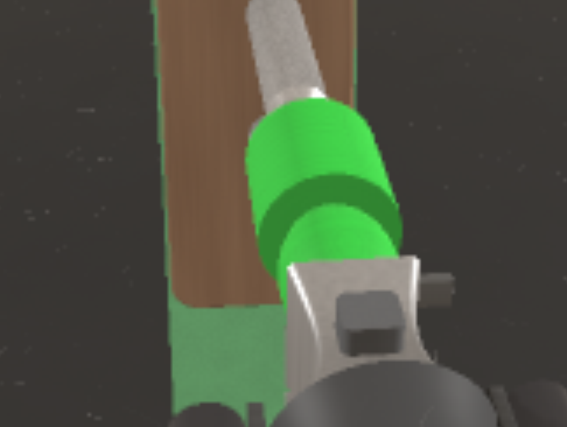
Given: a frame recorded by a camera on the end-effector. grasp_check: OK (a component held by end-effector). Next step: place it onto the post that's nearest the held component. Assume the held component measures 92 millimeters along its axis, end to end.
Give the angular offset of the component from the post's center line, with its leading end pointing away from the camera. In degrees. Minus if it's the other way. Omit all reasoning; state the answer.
0
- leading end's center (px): [310, 156]
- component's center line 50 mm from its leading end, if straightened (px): [358, 355]
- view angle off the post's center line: 28°
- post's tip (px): [299, 118]
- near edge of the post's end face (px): [294, 98]
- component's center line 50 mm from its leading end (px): [358, 355]
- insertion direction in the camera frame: [0.01, -0.46, 0.89]
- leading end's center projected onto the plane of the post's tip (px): [295, 94]
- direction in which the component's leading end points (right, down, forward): [0.01, -0.46, 0.89]
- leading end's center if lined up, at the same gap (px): [315, 181]
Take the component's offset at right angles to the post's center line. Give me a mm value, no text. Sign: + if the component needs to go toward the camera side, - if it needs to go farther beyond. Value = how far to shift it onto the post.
-4.6
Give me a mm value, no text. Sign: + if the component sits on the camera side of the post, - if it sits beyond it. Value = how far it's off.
4.6
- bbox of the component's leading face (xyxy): [246, 97, 374, 212]
